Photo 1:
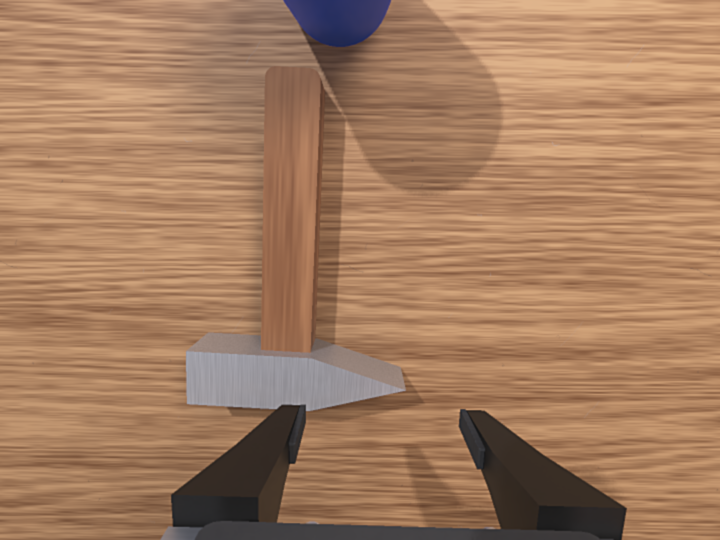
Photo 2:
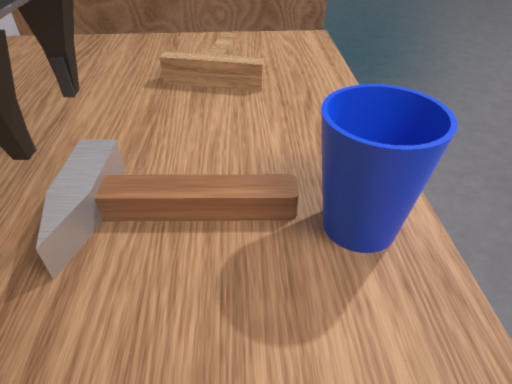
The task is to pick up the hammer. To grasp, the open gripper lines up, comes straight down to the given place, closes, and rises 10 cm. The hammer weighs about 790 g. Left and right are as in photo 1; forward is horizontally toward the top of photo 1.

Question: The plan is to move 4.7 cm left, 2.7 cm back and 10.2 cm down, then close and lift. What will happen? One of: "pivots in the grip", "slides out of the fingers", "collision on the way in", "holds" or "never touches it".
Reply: collision on the way in

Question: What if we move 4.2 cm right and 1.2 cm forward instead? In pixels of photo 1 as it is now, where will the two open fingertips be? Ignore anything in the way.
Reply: (428, 381) and (583, 386)

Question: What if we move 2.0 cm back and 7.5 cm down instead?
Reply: (326, 373) and (423, 376)

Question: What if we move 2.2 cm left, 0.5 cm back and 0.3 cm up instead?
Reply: (240, 430) and (395, 434)
